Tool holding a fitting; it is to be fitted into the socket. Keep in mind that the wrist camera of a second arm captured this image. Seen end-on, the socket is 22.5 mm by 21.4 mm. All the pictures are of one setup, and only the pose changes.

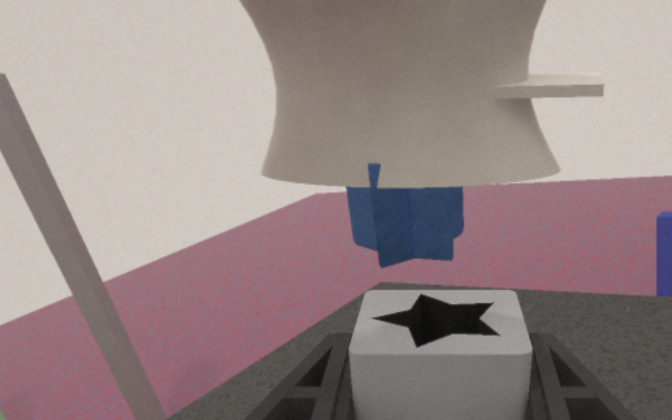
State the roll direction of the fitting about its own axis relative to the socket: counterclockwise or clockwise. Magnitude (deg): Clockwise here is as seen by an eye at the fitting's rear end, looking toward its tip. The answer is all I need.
10° clockwise

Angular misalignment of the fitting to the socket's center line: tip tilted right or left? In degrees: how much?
3° right

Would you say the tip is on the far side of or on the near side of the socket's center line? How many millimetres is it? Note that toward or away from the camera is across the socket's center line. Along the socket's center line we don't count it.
0.5 mm to the far side

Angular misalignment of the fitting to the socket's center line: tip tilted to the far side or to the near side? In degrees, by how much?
5° to the far side

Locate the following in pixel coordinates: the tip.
[411, 246]

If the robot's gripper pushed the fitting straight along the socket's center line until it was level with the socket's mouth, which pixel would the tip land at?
[413, 317]

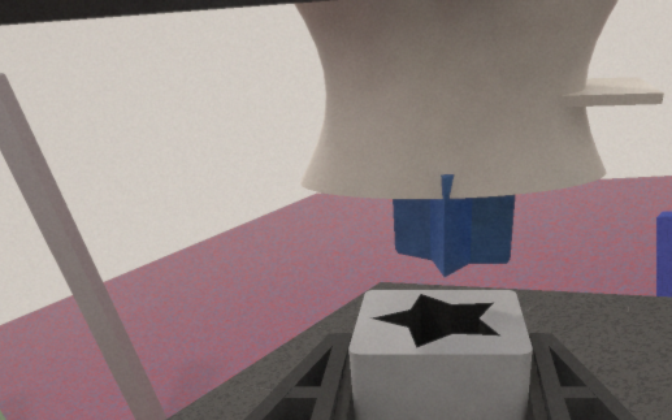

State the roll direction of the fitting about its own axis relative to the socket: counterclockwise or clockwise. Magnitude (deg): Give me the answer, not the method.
7° counterclockwise

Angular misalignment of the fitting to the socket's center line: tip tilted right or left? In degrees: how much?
0°

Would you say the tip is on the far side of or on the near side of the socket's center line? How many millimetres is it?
0.0 mm

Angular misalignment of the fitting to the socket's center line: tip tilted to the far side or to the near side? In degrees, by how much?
9° to the far side

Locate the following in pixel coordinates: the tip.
[455, 250]

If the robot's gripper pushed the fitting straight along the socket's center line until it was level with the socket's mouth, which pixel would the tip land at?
[454, 318]
